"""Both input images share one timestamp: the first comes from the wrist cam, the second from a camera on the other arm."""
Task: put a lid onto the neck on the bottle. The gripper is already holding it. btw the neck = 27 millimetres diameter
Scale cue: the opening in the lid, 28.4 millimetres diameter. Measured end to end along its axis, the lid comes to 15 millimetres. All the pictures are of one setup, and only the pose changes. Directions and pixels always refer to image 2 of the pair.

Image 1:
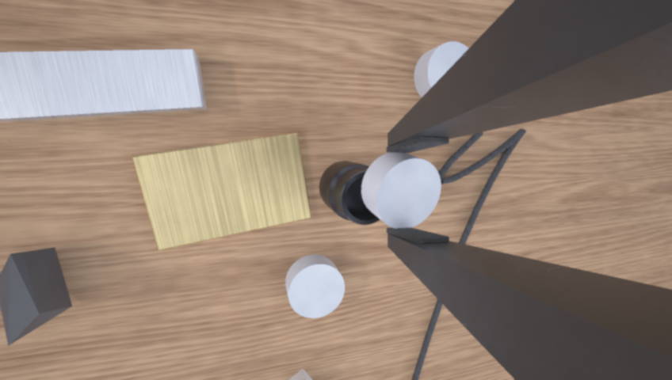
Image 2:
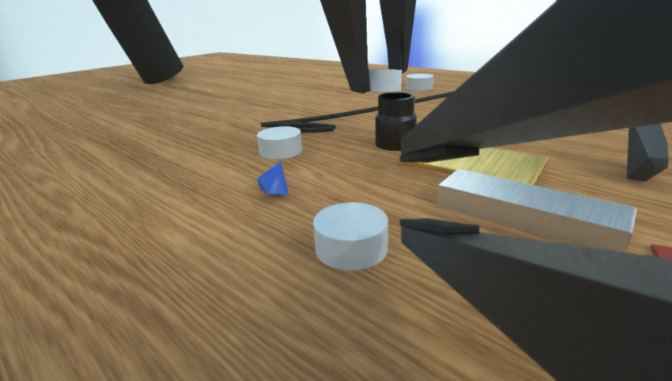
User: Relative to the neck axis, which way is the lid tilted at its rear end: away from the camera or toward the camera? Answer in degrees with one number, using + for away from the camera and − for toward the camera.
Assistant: 10
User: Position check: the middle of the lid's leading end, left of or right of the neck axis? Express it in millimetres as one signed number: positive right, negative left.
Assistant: -13.1
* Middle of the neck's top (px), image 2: (396, 95)
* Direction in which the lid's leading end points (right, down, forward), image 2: [0.00, 0.96, 0.27]

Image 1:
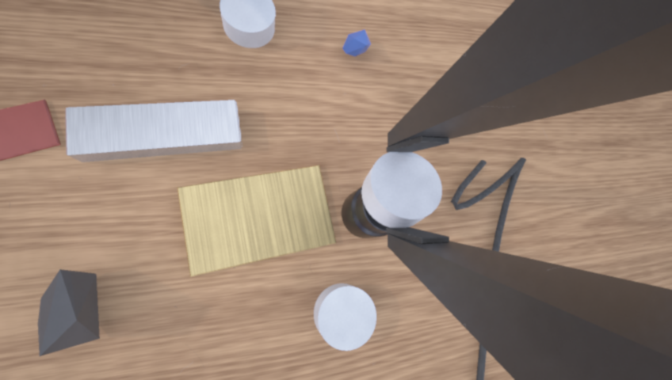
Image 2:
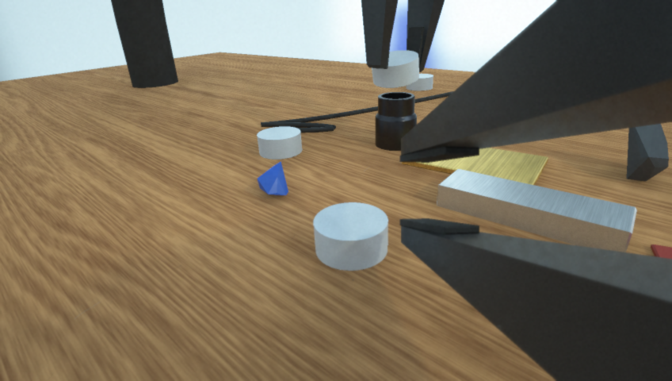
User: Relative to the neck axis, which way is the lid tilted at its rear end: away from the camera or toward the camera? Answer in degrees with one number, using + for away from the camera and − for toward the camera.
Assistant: -10
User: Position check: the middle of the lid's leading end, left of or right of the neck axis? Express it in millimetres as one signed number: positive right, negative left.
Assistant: -0.5
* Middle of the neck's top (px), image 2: (396, 95)
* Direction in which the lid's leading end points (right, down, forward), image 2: [0.16, 0.80, 0.57]

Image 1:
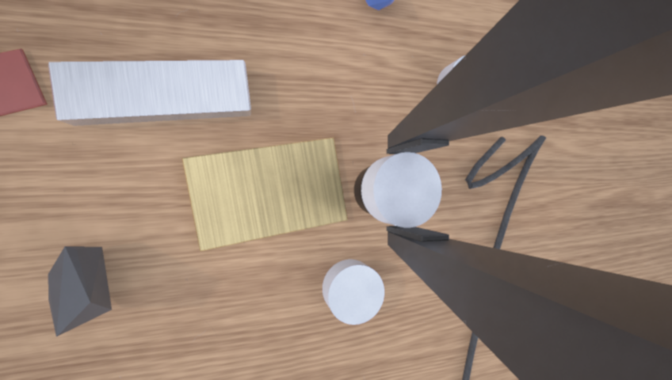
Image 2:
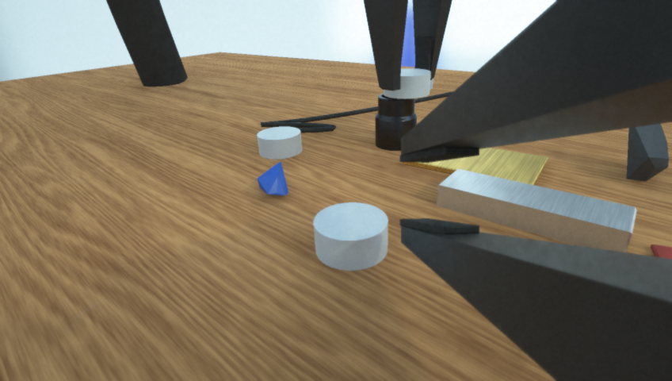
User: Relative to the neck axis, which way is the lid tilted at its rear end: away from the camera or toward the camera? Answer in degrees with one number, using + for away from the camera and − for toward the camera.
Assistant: 0
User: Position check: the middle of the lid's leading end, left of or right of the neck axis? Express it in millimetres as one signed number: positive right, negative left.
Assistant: 7.0
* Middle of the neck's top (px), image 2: (396, 95)
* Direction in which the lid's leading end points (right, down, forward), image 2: [0.05, 0.90, 0.44]

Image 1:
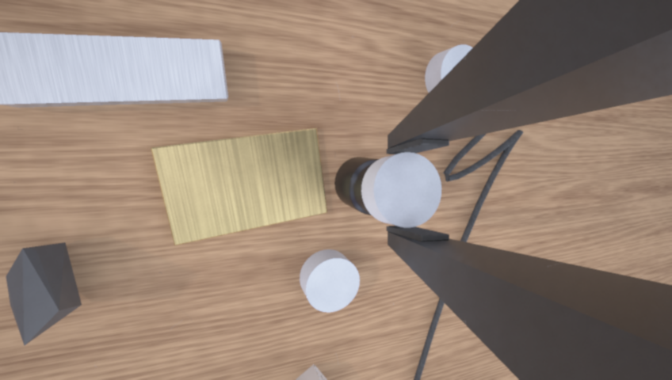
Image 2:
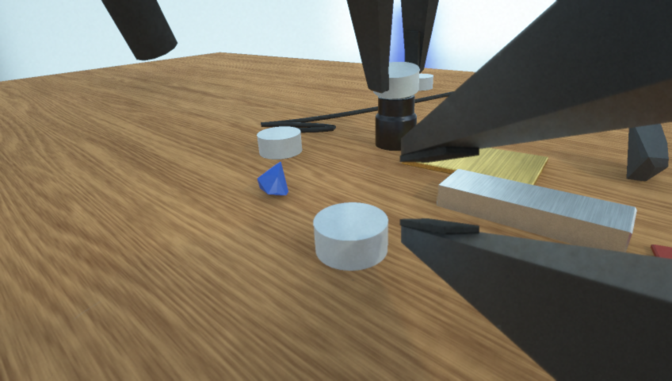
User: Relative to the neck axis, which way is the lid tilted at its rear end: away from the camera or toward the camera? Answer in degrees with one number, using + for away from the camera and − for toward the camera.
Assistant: -10
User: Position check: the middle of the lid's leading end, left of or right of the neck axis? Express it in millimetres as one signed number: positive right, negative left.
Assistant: -0.5
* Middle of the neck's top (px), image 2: (396, 95)
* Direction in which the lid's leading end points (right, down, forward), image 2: [0.09, 0.80, 0.59]
